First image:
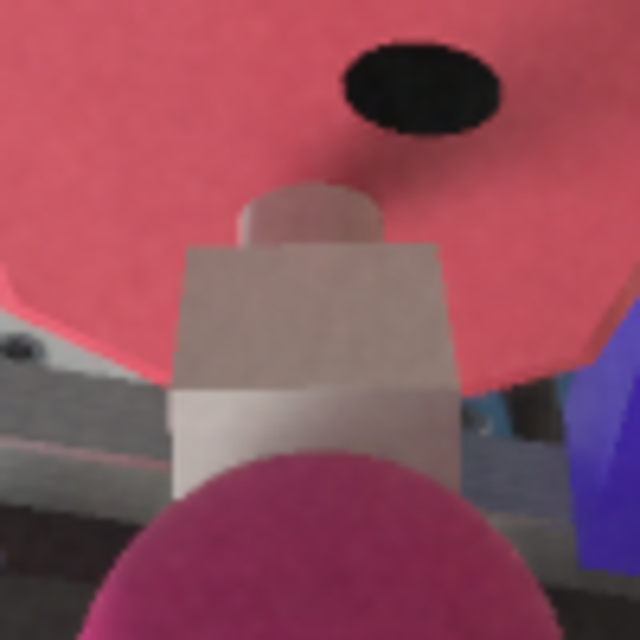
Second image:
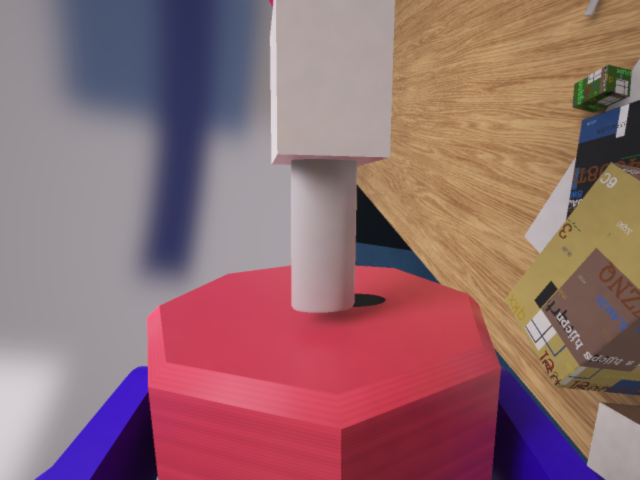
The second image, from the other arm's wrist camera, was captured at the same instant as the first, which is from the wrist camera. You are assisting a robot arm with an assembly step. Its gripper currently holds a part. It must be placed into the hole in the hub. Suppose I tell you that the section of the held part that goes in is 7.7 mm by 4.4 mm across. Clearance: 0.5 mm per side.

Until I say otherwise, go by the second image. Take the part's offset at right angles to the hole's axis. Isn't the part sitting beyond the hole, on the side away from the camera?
No

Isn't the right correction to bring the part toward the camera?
No

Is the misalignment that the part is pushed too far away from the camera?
No

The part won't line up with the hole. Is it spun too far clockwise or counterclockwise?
It's spun 7° too far counterclockwise.

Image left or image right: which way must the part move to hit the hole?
Image right

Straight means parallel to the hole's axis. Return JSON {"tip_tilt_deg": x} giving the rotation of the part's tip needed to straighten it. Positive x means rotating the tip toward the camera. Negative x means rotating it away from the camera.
{"tip_tilt_deg": -3}

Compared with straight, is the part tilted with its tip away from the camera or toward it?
It's tilted with its tip toward the camera.

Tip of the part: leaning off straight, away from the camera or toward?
Toward
